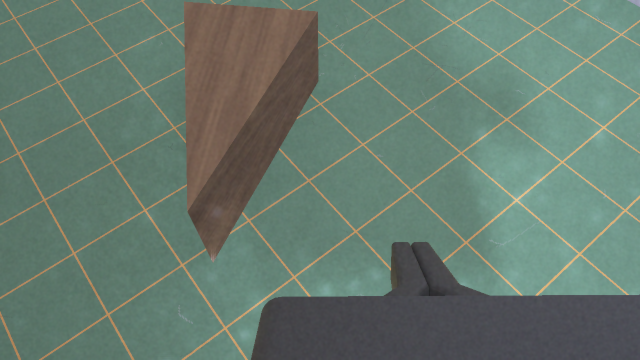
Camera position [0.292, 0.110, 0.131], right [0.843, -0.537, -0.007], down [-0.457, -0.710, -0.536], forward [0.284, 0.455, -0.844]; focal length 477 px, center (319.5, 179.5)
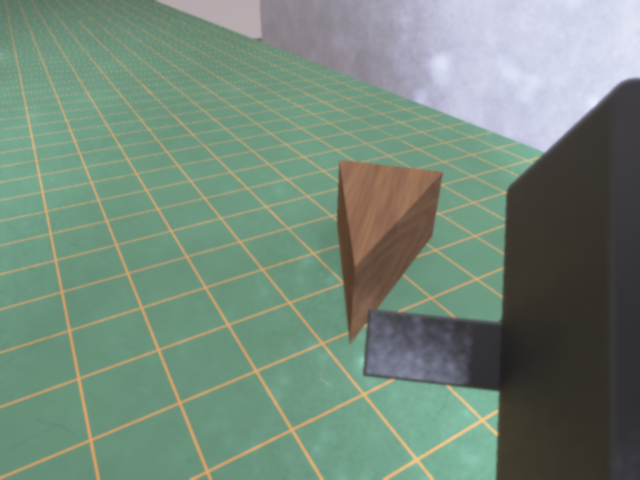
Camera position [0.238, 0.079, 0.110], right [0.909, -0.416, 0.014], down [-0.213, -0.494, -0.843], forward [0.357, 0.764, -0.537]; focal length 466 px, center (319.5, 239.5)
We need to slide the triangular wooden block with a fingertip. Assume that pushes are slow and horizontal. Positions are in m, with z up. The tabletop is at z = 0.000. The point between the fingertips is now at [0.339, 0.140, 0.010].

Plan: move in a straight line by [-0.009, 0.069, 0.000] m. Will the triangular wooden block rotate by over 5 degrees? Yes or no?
No
